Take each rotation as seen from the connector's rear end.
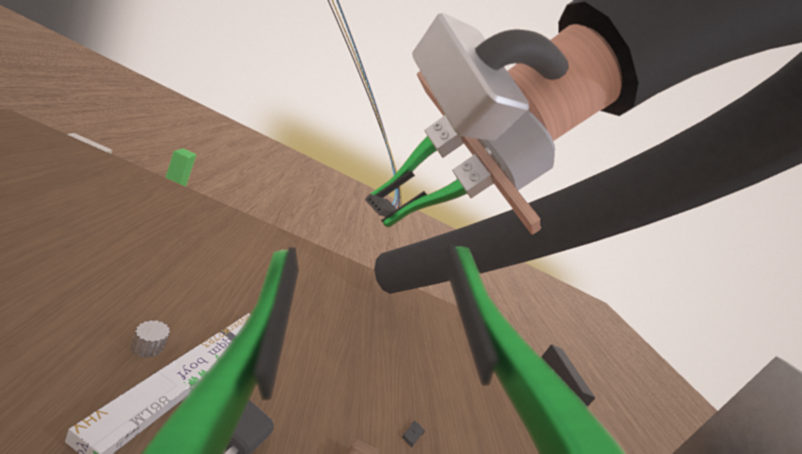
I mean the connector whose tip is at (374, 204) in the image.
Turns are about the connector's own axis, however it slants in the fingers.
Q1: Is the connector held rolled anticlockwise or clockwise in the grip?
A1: clockwise
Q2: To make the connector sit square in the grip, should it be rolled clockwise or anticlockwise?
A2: anticlockwise
